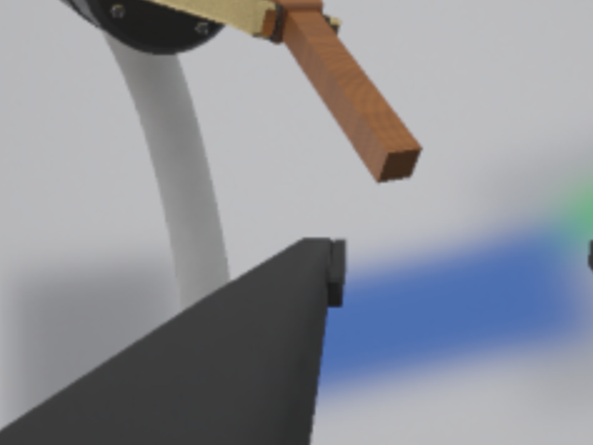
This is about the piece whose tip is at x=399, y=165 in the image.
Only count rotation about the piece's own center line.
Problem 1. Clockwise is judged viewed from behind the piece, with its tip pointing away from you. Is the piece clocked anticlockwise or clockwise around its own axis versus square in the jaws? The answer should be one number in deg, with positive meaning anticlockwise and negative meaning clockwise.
-14

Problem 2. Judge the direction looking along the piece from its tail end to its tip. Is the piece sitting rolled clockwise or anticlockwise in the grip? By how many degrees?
clockwise, 14°
